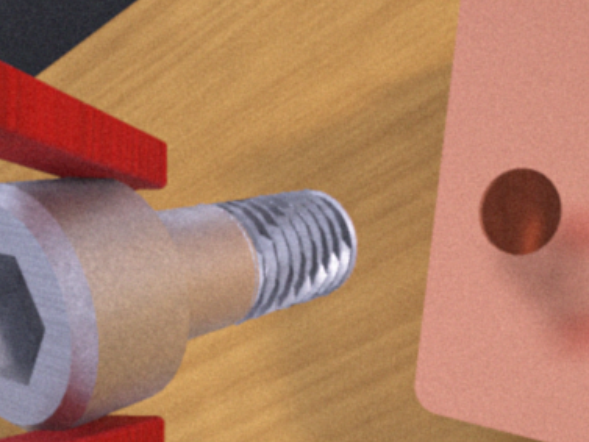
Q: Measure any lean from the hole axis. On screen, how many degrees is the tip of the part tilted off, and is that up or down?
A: 10°, up

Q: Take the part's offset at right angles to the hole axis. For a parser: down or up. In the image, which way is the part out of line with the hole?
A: down

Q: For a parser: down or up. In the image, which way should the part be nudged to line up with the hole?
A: up

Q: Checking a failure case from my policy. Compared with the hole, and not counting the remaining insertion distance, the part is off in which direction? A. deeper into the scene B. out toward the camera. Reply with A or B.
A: A
